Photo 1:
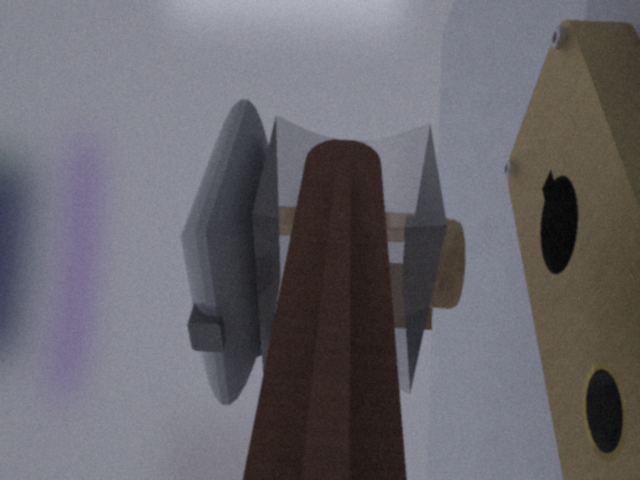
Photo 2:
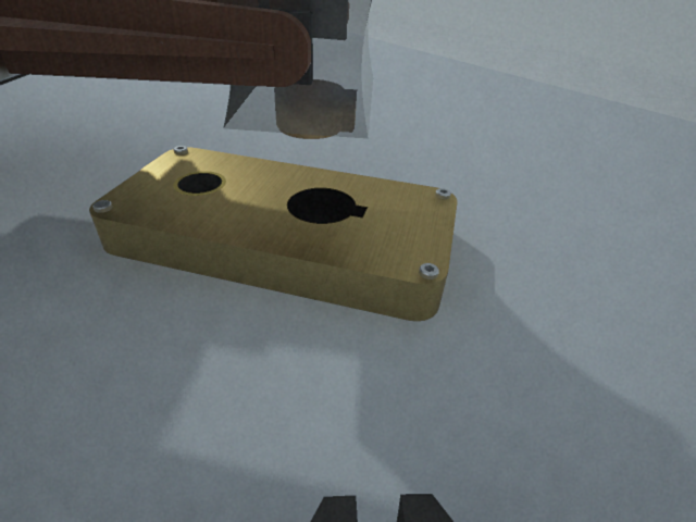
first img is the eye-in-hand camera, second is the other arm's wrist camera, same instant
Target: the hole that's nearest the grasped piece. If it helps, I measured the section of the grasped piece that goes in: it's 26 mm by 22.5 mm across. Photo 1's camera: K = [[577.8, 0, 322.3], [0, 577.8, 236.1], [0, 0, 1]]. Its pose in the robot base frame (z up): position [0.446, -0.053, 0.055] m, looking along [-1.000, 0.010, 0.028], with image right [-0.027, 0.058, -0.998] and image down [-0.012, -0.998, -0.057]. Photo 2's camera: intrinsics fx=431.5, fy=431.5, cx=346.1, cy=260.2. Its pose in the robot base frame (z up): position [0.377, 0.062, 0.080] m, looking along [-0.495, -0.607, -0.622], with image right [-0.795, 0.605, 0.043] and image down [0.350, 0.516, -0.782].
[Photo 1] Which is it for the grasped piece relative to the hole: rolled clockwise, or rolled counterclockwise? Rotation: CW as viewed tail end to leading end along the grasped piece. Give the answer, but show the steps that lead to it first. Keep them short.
Across its leading end, its midline runs from (448, 293) to (463, 232)
Matched to the hole, that would run from (448, 287) to (464, 238)
So it's rolled about 11° counterclockwise
Answer: Counterclockwise

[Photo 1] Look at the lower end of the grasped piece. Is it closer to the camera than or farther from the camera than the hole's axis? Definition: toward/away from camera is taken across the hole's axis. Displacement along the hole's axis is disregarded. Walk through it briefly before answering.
Photo 1: leading end at (455, 264), hole at (557, 225)
Photo 2: leading end at (310, 126), hole at (321, 204)
Let g be the gap along the axis, d the offset away from photo 1's camera, and s the offset downward in photo 1
s ≈ 11.2 mm
In photo 1 it looks 23.0 mm out along the axis: 0.94 g + 0.35 d - 0.01 s = 23.0
In photo 2 it looks -4.0 mm across the axis (right is positive): 0.83 d - 0.56 s = -4.0
Solving: g = 23.6 mm, d = 2.7 mm
Answer: Farther

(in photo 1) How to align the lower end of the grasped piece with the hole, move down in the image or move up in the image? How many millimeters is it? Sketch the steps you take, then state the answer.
Leading end at (455, 264), hole at (557, 225)
Gap along the axis ≈ 23.7 mm
Pushed straight in, it lands at (550, 269)
Its miss has a component of 45.3 px down in the image
Scale that way ≈ 4.03 px/mm
Offset = 45.3 / 4.03 = 11.2 mm
Answer: Up, 11.2 mm

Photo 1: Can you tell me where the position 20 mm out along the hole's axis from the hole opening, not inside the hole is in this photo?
(475, 220)

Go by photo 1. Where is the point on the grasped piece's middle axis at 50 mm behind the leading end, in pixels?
(258, 252)

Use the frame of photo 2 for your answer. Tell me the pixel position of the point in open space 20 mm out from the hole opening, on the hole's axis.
(322, 150)

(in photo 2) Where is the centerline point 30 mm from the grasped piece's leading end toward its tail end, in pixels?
(309, 25)

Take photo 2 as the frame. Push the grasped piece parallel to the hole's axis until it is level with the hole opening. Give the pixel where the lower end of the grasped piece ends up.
(310, 189)

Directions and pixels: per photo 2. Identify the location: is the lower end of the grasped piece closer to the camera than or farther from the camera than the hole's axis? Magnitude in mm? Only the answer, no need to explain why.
Farther, 10.9 mm

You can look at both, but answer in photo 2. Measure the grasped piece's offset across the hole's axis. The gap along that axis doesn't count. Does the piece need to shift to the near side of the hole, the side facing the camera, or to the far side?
near
